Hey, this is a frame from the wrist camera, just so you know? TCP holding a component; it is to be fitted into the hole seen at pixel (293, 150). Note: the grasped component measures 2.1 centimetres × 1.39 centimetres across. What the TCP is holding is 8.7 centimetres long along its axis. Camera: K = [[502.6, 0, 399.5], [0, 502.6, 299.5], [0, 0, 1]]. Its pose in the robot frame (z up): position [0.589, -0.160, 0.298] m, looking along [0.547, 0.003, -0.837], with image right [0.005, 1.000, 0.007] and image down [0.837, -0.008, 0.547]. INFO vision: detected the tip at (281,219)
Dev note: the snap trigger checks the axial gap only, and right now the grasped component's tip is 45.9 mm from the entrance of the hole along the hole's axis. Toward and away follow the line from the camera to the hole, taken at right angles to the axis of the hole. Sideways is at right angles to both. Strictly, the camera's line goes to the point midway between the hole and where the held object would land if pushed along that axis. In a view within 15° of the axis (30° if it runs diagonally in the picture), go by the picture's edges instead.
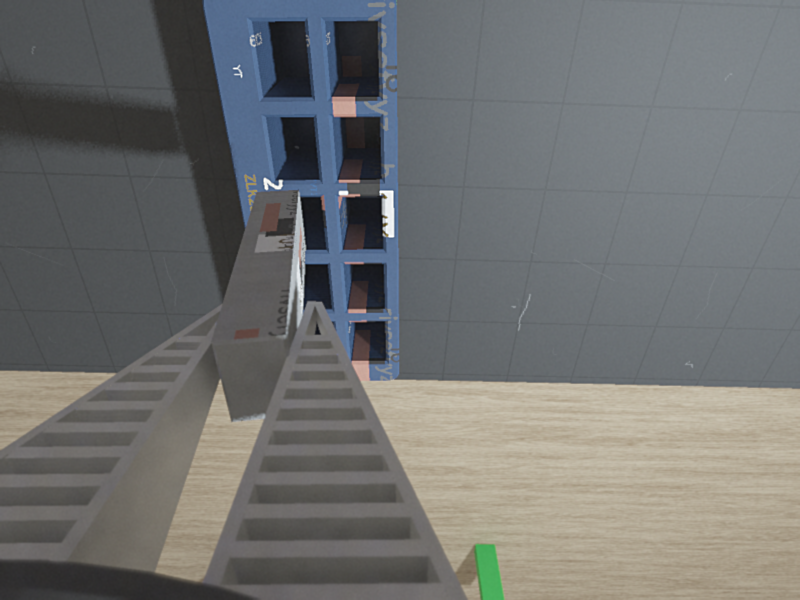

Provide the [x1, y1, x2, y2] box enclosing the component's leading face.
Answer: [258, 190, 303, 246]
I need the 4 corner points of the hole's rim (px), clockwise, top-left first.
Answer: (265,117), (313,117), (319,181), (274,181)
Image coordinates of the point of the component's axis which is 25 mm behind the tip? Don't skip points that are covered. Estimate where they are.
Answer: (277,250)
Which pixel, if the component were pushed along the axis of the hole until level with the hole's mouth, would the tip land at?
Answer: (302,174)
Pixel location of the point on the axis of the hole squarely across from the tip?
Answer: (269,191)
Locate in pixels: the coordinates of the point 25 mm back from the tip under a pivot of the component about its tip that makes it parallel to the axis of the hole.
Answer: (266,253)
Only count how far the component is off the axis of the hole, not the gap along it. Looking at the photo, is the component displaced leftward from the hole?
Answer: No
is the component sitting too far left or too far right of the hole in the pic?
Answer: too far right
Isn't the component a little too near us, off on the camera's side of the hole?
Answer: No
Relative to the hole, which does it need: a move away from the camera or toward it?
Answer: toward
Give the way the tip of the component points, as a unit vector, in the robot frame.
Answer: [0.03, -0.14, -0.99]
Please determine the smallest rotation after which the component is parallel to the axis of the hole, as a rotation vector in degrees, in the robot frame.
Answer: [8, 2, 0]
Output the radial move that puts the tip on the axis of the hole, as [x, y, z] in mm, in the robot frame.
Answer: [-10.2, -2.7, 0.0]
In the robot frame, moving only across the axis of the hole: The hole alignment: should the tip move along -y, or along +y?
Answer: -y
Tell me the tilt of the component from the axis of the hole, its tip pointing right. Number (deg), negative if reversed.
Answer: -6
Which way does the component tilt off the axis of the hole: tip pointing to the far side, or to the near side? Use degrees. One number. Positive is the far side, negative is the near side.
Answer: 6
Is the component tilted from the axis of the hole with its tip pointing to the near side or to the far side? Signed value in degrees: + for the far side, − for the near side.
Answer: 6
